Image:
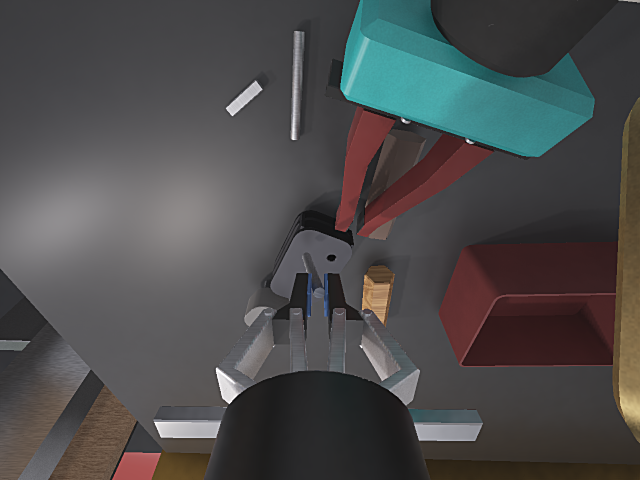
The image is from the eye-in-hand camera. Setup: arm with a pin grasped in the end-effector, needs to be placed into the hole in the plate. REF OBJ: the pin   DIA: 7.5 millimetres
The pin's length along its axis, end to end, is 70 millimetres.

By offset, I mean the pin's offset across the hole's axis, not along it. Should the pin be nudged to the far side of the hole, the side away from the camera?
Yes
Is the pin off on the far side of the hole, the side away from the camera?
No
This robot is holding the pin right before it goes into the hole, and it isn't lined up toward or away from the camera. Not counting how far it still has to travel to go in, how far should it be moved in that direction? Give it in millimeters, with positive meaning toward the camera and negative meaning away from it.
-14.3 mm
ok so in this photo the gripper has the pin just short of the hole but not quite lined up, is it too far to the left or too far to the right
too far to the left
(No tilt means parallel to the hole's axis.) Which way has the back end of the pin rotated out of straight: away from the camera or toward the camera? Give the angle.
Toward the camera, 21°
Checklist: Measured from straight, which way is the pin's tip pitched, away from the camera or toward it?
The tip is pitched 21° away from the camera.
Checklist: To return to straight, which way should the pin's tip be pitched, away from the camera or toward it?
The tip should be pitched 21° toward the camera.
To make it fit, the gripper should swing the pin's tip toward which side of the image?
Right
